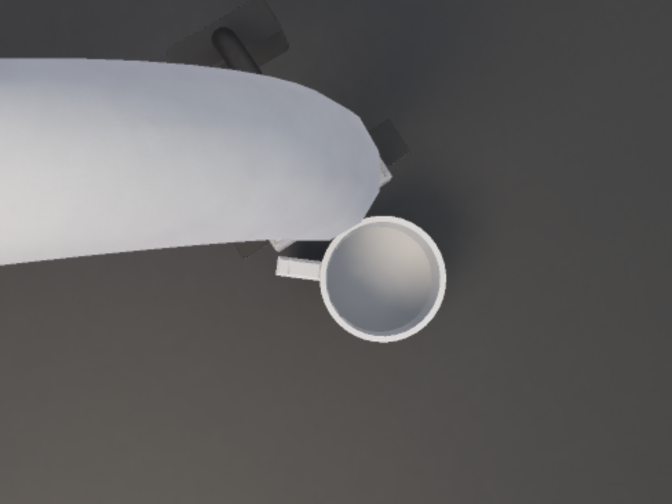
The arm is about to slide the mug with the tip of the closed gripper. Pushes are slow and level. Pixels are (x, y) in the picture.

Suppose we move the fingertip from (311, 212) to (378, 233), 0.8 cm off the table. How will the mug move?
It slides, and turns clockwise by about 25° (seen from above).
